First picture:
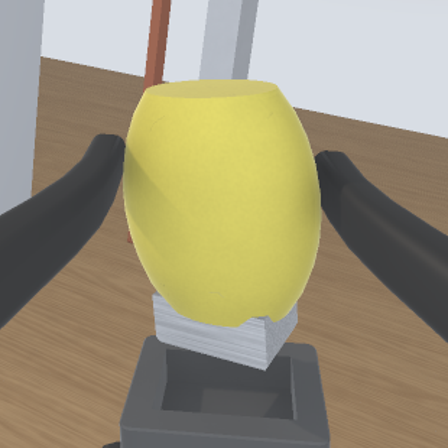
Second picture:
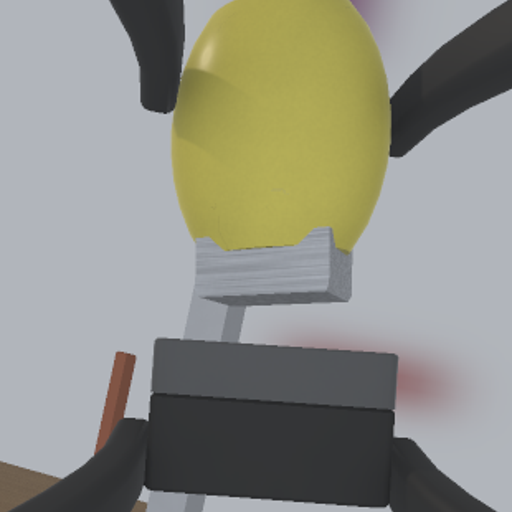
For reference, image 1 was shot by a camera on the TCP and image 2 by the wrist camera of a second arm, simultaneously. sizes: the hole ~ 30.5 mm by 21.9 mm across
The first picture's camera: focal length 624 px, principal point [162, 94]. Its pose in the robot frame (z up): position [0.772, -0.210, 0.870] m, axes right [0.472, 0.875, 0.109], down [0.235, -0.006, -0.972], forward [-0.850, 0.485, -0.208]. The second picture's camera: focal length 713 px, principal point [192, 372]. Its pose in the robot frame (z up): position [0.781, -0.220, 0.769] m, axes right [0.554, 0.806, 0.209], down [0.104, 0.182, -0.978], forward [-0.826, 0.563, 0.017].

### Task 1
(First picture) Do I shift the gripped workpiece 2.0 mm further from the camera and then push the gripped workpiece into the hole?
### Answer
No. That move goes the wrong way. Tilt the gripped workpiece's tail end 3° to the right, pivoting on its leading end. Turn it 23° anticlockwise, as seen from its tail end. Shift the gripped workpiece 2.0 mm nearer to the camera. Then push it straight in.

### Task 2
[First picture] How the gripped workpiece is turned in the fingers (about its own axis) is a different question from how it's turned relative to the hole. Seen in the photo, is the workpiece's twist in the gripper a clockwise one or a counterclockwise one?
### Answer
It's a clockwise twist.

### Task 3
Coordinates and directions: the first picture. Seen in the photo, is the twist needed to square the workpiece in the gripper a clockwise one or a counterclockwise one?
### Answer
It's a counterclockwise twist.
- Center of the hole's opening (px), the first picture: [225, 381]
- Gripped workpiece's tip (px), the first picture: [227, 334]
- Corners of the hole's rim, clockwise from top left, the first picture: [166, 349], [291, 356], [297, 420], [151, 409]
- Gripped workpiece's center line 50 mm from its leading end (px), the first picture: [211, 120]
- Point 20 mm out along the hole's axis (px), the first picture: [224, 300]
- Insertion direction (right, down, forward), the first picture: [0.03, 0.98, 0.19]
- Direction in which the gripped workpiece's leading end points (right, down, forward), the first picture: [0.09, 0.98, 0.18]
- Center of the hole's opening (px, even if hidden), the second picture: [269, 350]
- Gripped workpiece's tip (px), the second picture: [274, 299]
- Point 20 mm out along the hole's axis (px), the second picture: [276, 250]
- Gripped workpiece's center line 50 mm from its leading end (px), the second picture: [277, 52]
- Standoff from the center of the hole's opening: 10.4 mm
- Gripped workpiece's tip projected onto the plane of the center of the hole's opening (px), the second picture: [271, 351]
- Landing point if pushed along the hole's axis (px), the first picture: [228, 375]

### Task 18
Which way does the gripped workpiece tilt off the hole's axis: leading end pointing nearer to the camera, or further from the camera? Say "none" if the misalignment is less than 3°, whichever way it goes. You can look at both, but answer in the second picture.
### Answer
none
